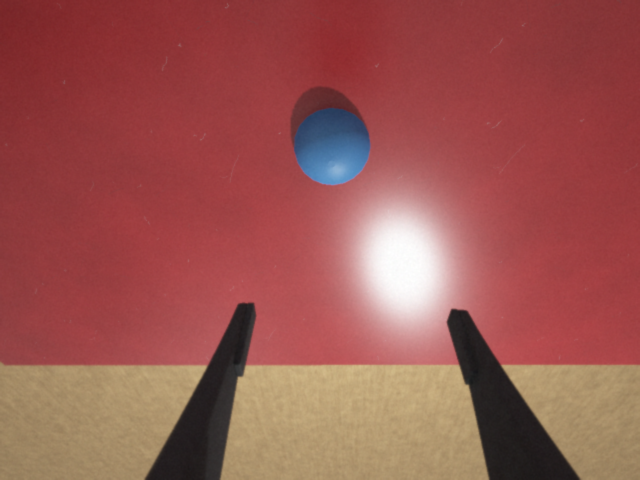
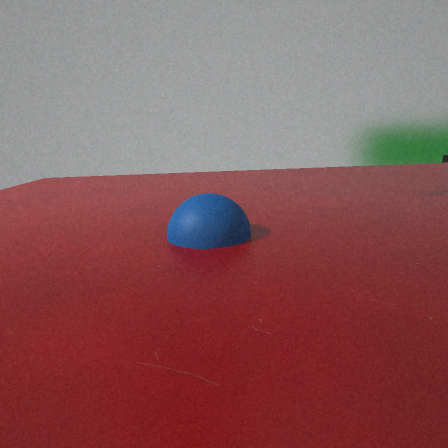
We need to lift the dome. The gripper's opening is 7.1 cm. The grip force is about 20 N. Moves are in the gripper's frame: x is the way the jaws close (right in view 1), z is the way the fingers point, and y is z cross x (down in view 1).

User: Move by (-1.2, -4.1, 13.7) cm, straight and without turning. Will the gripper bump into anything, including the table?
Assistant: No
